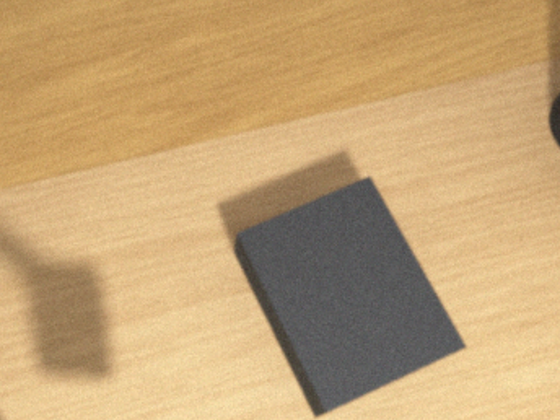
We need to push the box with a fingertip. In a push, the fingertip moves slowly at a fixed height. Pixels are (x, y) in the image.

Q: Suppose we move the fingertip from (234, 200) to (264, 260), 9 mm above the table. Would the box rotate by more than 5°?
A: Yes
